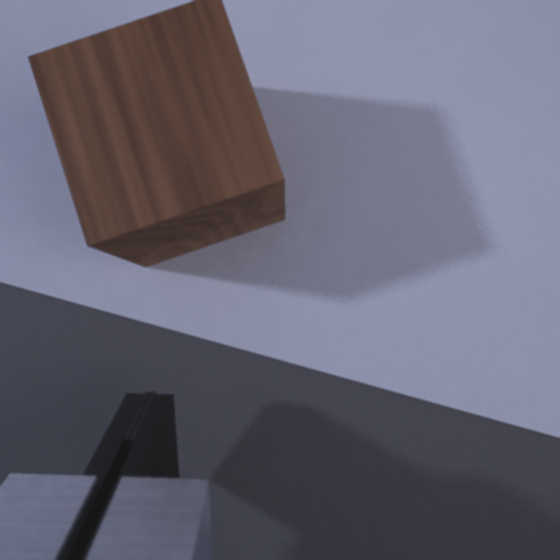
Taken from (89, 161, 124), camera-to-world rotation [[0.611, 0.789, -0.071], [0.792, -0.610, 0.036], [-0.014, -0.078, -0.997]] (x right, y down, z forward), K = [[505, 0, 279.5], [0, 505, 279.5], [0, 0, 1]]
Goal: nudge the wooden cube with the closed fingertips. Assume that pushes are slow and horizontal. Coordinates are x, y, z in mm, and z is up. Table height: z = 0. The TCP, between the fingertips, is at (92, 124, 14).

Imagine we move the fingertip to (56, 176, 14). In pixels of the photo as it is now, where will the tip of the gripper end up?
(247, 161)

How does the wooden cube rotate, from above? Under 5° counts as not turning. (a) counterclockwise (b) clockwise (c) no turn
a
